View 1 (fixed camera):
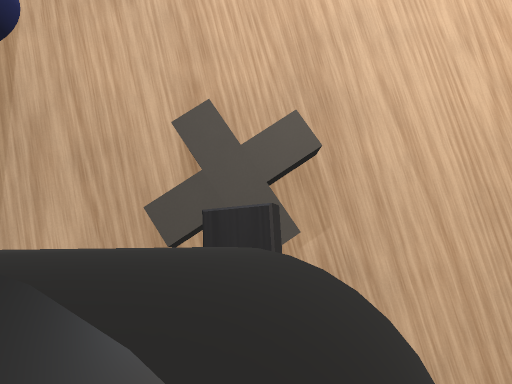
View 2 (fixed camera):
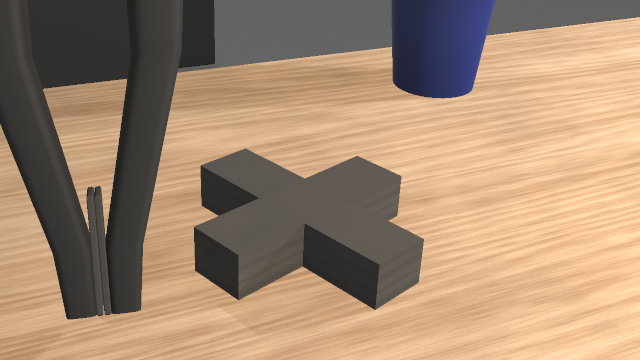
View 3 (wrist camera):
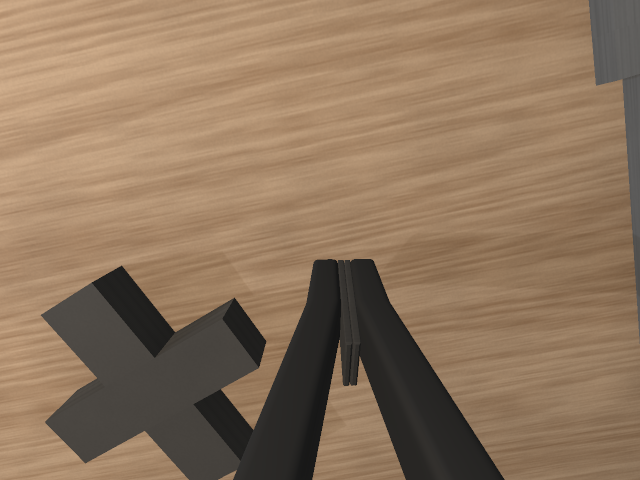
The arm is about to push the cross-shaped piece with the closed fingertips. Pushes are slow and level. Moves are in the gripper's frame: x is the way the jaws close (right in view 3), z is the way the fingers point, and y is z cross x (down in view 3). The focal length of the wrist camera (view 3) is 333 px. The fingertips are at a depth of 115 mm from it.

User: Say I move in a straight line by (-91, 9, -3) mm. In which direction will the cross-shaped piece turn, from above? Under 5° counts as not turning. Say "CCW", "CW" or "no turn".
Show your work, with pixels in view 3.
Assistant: The push goes from (343, 280) to (85, 307).
In view 3, it goes mostly left.
The center of mass is at (160, 379). Projected to the push's height, it's at (156, 386).
The push's line passes above the center of mass.
Pushing left, above the center of mass, turns it counterclockwise.
Answer: CCW
